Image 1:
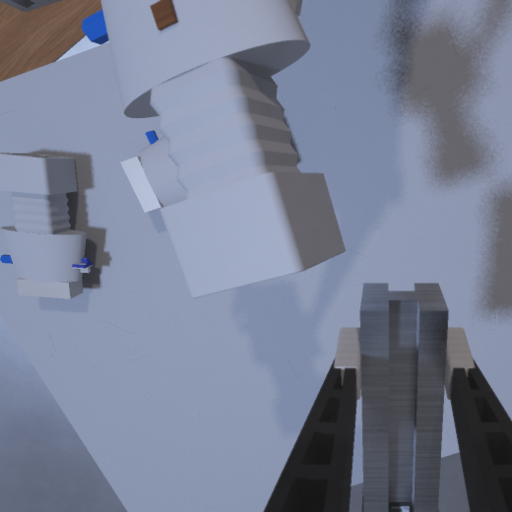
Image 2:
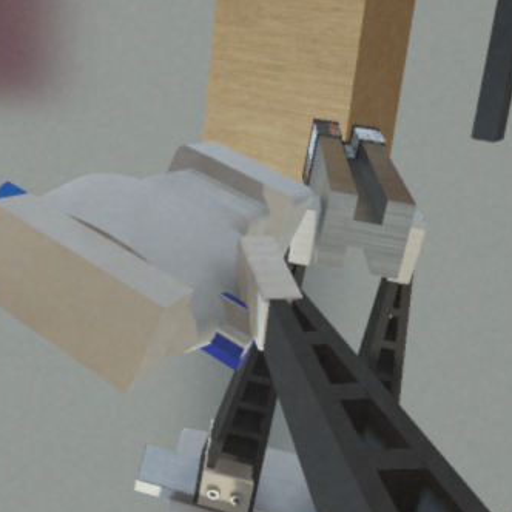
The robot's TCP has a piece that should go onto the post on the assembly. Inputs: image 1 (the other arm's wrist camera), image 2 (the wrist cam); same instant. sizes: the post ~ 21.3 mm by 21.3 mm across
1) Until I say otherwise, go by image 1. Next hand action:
Swing the piece's rear end 14.3 deg right and 10.6 deg toward the camera, pivoting on its leading end. Turn it 13.9 deg counterclockwise, as seen from its rear end. Move the piece 0.0330 m right and 0.0048 m toward the camera. Then push it straight on.
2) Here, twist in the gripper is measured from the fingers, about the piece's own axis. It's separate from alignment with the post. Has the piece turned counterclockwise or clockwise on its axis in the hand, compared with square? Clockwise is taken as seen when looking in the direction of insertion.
clockwise
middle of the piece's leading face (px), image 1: (274, 273)
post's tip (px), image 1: (402, 295)
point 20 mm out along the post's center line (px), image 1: (403, 219)
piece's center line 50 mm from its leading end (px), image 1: (210, 74)
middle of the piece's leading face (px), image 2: (237, 215)
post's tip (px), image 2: (364, 235)
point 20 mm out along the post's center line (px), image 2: (373, 265)
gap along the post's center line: 0.0057 m
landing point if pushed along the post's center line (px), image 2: (238, 209)
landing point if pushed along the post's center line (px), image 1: (276, 293)
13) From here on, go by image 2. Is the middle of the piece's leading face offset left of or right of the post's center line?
left
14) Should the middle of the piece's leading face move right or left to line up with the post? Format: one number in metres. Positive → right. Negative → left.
+0.0321
